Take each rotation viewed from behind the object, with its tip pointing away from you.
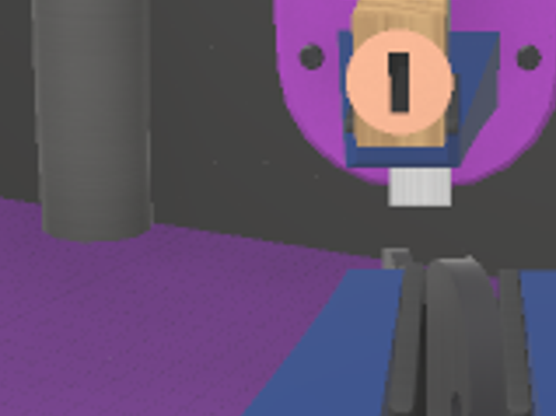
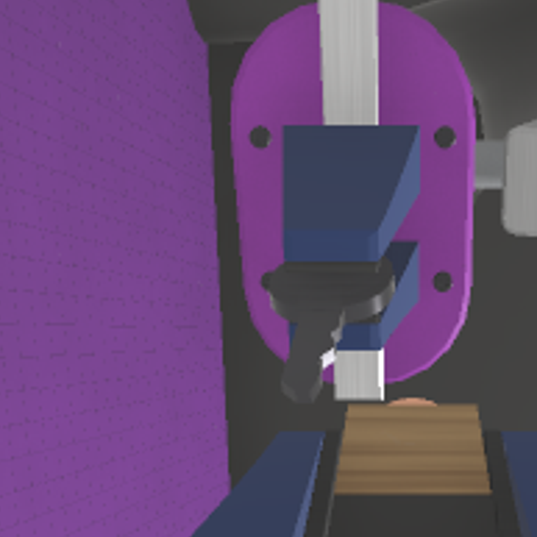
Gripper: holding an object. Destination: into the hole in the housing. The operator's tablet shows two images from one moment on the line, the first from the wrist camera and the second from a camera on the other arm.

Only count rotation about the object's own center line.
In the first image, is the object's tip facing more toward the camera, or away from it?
away
